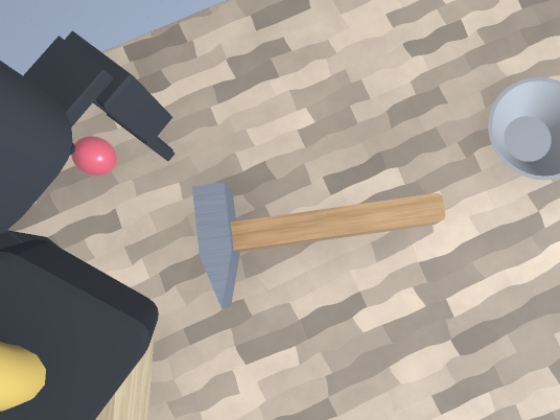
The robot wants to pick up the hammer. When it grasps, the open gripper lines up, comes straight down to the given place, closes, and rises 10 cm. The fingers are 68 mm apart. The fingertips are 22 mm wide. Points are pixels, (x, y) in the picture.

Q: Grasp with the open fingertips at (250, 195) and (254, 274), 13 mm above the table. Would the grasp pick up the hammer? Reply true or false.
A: true
